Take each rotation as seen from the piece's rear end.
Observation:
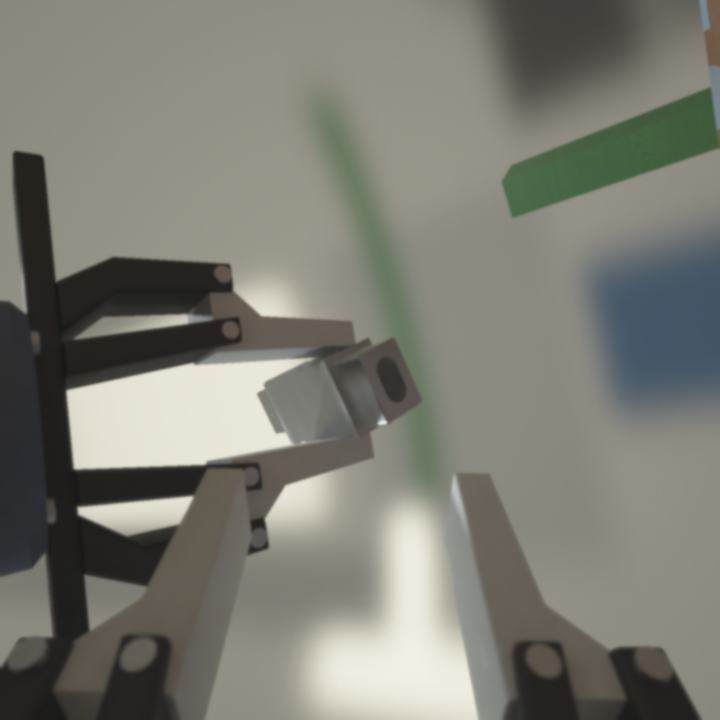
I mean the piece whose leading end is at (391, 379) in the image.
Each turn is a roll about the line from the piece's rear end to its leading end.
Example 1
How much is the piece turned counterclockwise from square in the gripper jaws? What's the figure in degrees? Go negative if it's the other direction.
-18.9

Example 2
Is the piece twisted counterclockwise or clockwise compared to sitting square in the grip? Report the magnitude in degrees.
18.9° clockwise
